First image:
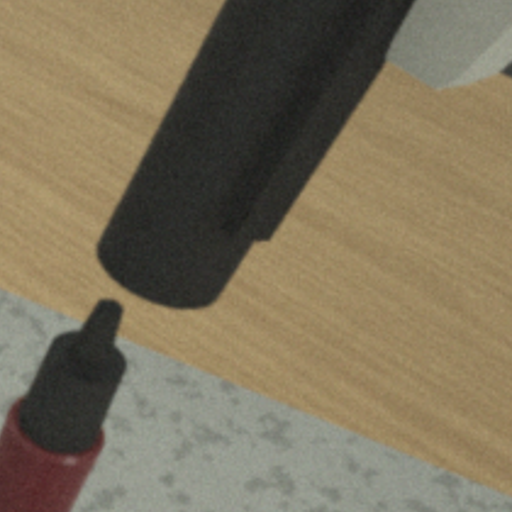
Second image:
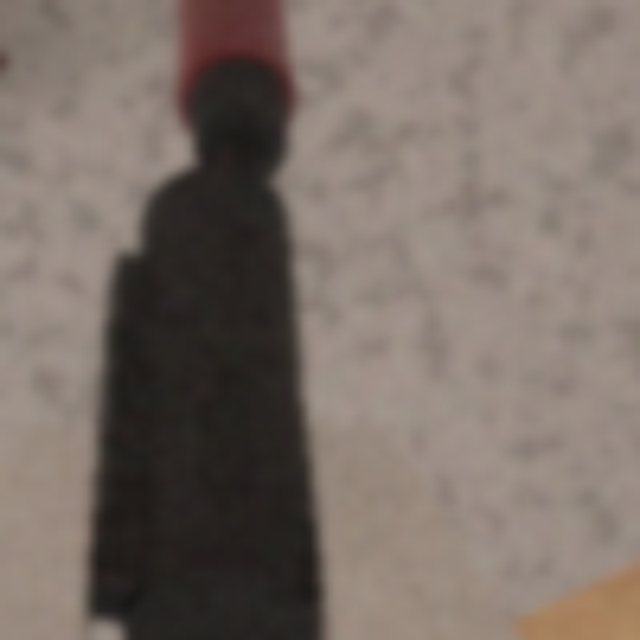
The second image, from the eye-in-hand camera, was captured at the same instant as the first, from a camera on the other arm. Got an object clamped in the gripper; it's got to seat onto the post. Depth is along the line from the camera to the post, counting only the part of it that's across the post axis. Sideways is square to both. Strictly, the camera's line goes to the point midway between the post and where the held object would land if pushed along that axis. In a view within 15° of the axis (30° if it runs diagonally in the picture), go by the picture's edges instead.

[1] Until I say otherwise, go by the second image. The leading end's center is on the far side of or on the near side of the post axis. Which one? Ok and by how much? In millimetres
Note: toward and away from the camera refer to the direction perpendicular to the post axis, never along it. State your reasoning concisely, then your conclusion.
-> The second image: leading end at [215, 227], post at [242, 183]
The first image: leading end at [156, 270], post at [110, 306]
Let g be the gap along the axis, d the offset away from the second image's camera, and s the offset to the right in the second image
s ≈ -2.6 mm
In the second image it looks 3.6 mm out along the axis: 0.41 g + 0.91 d + 0.02 s = 3.6
In the first image it looks 5.1 mm out along the axis: 0.8 g + 0.52 d + 0.31 s = 5.1
Solving: g = 6.8 mm, d = 1.0 mm
Final answer: Far side, 1.0 mm

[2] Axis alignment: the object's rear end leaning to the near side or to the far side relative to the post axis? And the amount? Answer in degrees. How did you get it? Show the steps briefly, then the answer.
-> Leading end at [215, 227]
30 mm back along its center line: [218, 443]
If it were straight, that would be at [221, 402]
The difference has a component of 43.1 px to the far side
At about 11.52 px/mm, that's 43.1 / 11.52 = 3.7 mm
Its rear end leans asin(3.7 / 30) = 7° that way, so its leading end points to the near side
Final answer: Far side, 7°

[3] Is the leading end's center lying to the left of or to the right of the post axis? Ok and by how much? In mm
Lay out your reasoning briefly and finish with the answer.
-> Leading end at [215, 227], post at [242, 183]
Gap along the axis ≈ 6.9 mm
Pushed straight on, it lands at [214, 194]
Its miss has a component of 29.0 px left
Scale that way ≈ 11.07 px/mm
Offset = 29.0 / 11.07 = 2.6 mm
Final answer: Left, 2.6 mm
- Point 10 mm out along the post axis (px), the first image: [142, 235]
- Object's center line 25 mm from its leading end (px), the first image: [283, 51]
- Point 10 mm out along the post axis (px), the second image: [245, 231]
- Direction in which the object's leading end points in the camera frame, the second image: [0.00, -0.59, 0.81]
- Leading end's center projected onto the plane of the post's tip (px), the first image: [133, 318]
